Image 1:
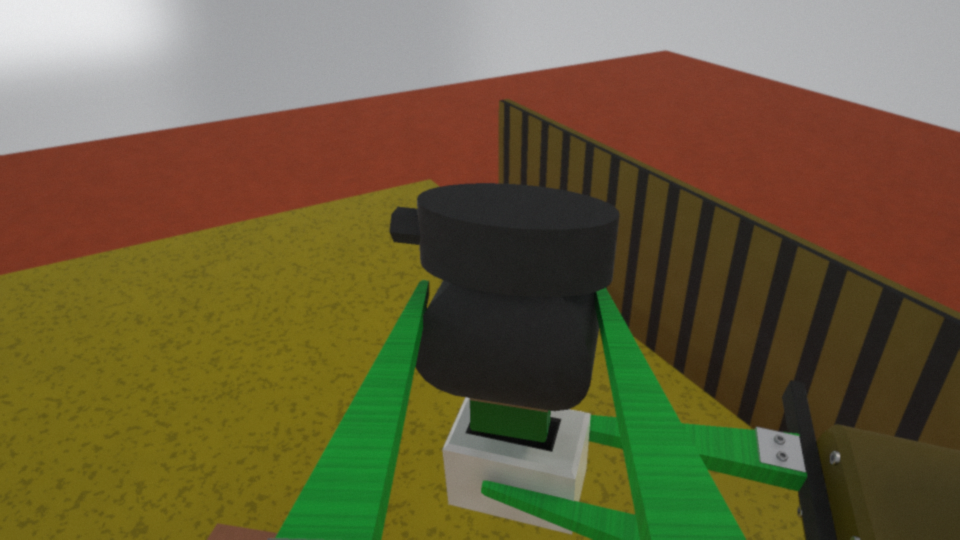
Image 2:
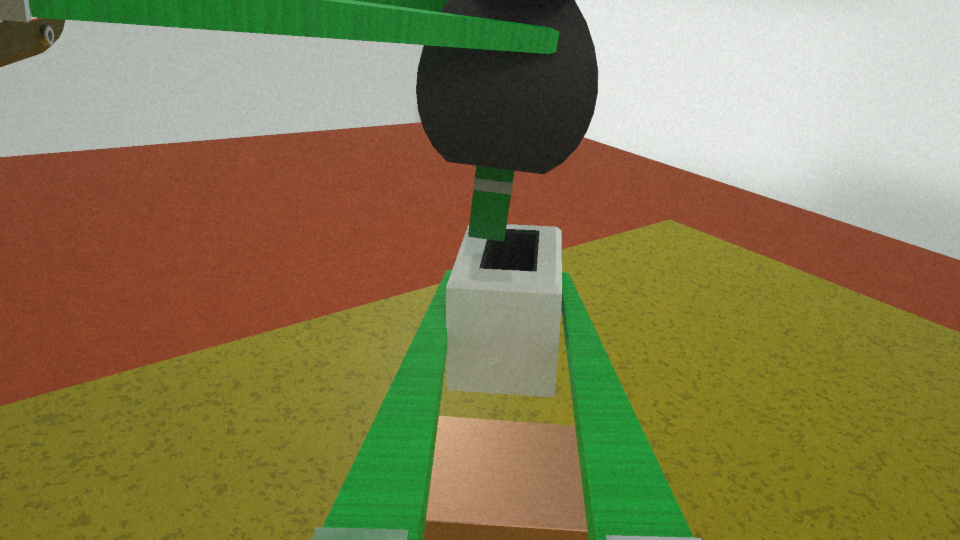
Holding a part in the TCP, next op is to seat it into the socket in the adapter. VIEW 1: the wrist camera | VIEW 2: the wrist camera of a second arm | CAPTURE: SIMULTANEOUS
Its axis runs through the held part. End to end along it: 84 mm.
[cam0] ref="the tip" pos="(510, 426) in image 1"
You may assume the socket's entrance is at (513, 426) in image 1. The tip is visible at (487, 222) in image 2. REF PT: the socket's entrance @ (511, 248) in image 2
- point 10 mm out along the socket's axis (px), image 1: (513, 406)
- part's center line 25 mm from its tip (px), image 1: (511, 369)
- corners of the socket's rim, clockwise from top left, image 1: (479, 404), (558, 420), (550, 449), (468, 431)
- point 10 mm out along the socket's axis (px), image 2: (512, 215)
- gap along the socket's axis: 7.7 mm
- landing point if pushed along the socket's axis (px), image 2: (486, 247)
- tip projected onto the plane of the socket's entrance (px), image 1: (510, 441)
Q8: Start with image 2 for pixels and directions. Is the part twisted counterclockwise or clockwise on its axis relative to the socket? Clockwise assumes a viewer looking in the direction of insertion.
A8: counterclockwise
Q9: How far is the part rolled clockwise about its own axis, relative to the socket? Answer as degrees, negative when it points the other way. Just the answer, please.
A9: -3.8
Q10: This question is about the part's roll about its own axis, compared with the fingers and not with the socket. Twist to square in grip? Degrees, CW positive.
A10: -11.4°
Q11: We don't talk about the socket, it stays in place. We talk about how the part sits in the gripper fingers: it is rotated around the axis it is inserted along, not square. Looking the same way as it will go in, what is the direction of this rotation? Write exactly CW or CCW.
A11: CW
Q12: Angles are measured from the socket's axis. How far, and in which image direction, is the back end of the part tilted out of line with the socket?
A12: 6.1° to the right
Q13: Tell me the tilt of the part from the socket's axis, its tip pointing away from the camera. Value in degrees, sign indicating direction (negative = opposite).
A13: +0.7
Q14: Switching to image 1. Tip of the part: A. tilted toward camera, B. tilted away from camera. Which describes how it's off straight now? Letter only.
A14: A
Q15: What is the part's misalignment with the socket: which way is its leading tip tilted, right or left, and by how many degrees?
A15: Left, 2.0 degrees
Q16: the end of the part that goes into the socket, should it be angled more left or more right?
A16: right
